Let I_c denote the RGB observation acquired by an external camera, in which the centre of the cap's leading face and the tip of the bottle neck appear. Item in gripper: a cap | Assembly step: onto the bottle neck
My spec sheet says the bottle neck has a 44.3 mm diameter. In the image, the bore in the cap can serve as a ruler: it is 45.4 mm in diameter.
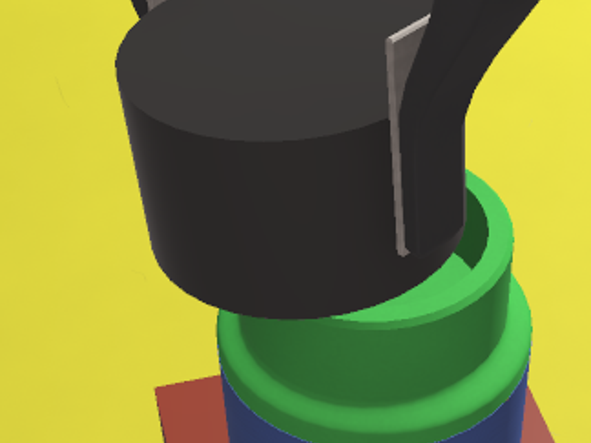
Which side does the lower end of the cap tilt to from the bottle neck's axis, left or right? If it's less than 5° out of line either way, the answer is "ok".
ok
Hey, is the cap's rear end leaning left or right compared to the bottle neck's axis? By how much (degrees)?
left, 3°
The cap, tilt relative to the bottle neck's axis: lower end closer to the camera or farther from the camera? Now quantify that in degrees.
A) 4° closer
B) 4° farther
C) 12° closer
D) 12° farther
A
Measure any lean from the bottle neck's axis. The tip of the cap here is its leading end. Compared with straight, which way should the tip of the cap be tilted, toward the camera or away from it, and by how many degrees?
Away from the camera, 4°
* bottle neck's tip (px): [373, 227]
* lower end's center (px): [308, 219]
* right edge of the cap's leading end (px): [465, 209]
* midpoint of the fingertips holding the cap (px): [302, 176]
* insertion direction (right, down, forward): [0.01, 0.66, 0.75]
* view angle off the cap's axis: 55°
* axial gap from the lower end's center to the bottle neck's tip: 0.0023 m
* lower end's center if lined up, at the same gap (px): [373, 216]
